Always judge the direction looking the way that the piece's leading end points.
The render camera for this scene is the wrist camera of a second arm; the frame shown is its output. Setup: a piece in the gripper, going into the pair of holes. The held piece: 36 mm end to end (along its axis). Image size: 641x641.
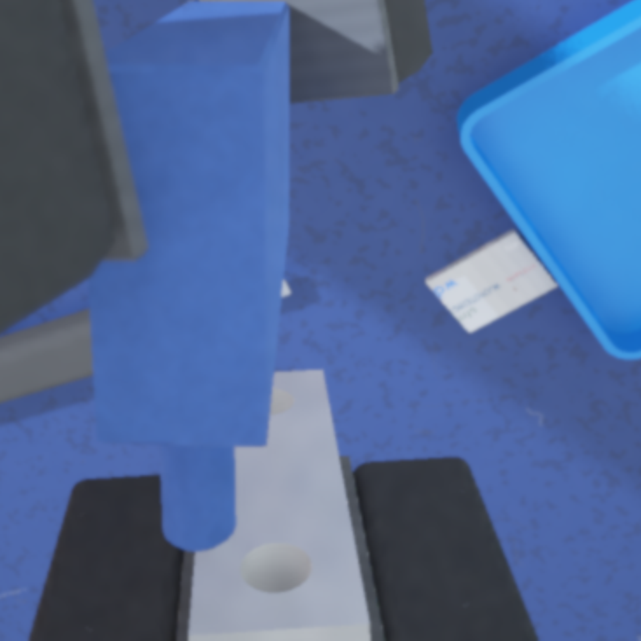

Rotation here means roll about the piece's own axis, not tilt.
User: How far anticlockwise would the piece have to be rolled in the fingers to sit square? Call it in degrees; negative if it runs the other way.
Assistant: -25
